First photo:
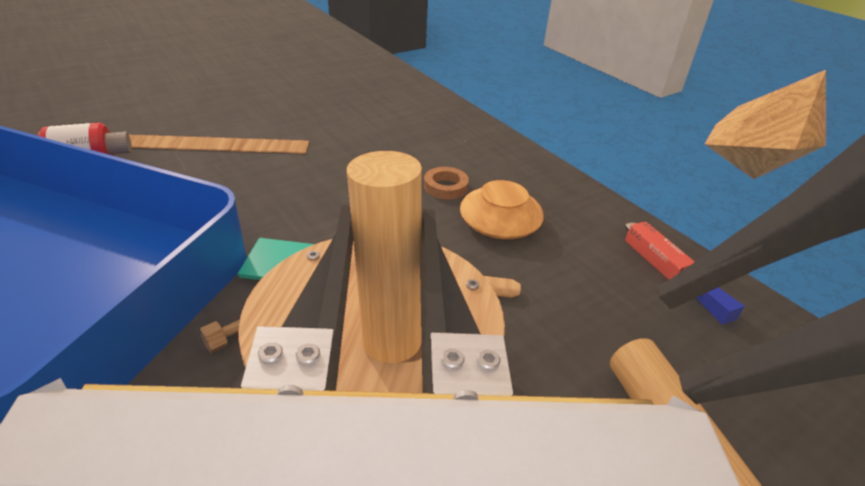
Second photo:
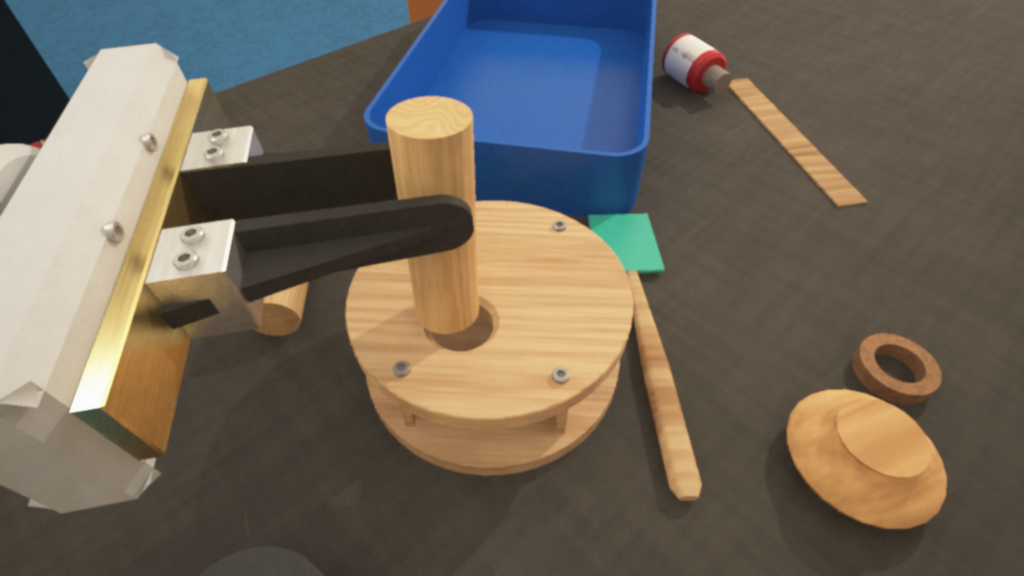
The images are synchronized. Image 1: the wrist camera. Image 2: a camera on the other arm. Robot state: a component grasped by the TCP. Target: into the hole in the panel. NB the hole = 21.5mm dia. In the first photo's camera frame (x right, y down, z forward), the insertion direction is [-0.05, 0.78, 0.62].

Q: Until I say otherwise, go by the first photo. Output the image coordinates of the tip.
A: x=392, y=340

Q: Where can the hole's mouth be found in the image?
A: x=405, y=335

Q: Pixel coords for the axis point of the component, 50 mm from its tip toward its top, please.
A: x=386, y=227

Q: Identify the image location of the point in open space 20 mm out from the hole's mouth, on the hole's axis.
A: x=407, y=296

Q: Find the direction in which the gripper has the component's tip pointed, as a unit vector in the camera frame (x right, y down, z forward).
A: [-0.01, 0.81, 0.59]

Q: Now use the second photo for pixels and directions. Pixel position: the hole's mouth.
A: x=461, y=321

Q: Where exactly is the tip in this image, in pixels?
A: x=447, y=309

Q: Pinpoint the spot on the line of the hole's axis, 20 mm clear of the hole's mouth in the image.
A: x=456, y=281

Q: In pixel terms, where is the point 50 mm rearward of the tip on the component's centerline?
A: x=436, y=187

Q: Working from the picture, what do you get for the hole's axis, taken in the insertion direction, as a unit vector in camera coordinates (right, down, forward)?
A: [0.00, 0.67, 0.74]

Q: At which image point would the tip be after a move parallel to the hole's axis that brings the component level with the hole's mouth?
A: x=448, y=312

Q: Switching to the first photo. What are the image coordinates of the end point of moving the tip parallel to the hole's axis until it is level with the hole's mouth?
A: x=392, y=343

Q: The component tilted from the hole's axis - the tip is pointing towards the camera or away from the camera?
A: towards

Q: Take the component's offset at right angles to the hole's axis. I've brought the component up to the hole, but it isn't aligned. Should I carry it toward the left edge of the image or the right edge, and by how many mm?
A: The right edge, 5.0 mm

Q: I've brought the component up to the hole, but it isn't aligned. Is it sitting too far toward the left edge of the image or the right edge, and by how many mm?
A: The left edge, 5.0 mm

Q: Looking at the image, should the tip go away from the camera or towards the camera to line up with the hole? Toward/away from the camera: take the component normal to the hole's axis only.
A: away

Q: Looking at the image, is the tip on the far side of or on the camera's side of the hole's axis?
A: camera's side
